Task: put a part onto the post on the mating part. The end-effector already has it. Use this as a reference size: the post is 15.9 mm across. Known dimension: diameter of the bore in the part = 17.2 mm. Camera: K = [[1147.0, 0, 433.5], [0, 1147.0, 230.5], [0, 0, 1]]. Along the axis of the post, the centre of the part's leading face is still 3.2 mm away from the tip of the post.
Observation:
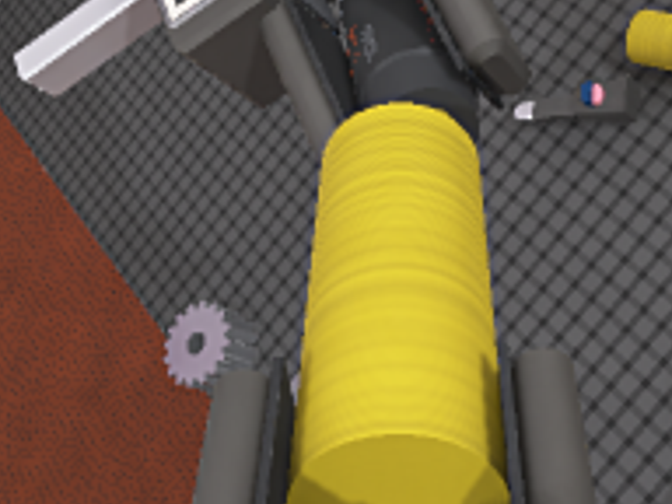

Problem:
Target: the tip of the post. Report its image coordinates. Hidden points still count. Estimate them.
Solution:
(433, 156)

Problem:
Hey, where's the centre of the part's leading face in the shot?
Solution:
(400, 170)

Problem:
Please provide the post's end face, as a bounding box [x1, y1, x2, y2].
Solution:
[415, 140, 451, 171]

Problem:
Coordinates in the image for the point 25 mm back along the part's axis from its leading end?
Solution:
(399, 296)

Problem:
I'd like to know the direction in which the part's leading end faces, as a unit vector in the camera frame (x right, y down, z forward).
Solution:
[-0.02, -0.60, 0.80]

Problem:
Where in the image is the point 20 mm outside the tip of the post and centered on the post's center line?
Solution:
(458, 247)

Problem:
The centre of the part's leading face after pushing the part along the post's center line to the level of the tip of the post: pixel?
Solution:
(397, 156)

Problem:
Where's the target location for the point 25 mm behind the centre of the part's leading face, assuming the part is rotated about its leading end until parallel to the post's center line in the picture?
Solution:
(428, 293)

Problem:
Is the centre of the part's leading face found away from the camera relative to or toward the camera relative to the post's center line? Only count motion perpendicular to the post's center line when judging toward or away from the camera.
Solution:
Toward

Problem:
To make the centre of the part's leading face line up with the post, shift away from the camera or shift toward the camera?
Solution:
Away
